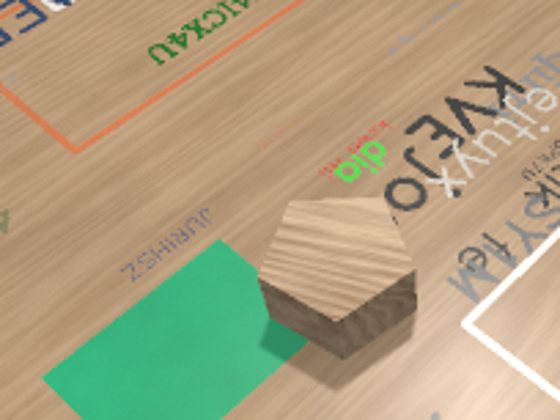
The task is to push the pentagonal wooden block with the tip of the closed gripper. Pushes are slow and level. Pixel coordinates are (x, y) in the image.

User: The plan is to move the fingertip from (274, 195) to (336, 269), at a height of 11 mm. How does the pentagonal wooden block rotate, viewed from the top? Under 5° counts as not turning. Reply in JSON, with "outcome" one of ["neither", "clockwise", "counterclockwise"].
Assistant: {"outcome": "neither"}
